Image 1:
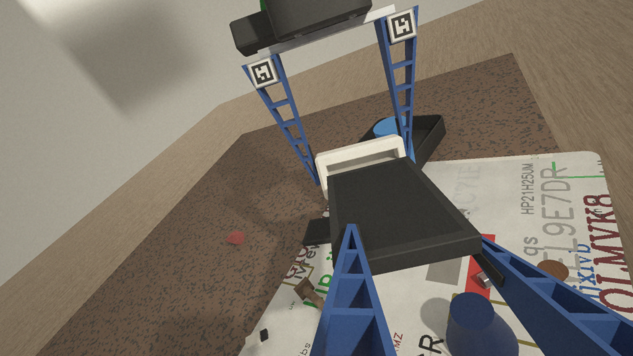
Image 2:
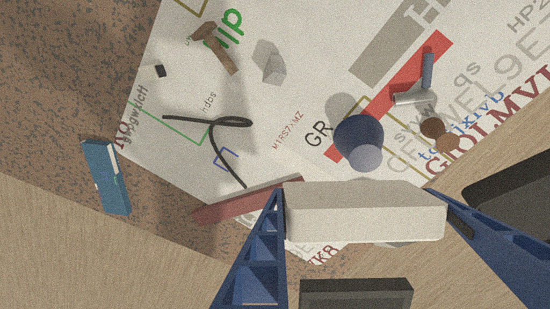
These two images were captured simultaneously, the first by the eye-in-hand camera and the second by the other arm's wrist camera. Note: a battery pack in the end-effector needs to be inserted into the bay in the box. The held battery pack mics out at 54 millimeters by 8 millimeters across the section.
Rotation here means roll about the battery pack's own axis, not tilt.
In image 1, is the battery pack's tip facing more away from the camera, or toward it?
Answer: away
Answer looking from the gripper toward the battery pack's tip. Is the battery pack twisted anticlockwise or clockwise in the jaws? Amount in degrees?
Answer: 16° anticlockwise
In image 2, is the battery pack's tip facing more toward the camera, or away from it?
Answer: toward
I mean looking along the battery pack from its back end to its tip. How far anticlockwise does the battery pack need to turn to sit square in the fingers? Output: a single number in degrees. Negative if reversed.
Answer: -16
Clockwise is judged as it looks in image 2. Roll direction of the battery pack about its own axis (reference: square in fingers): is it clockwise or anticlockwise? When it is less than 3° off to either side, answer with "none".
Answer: clockwise
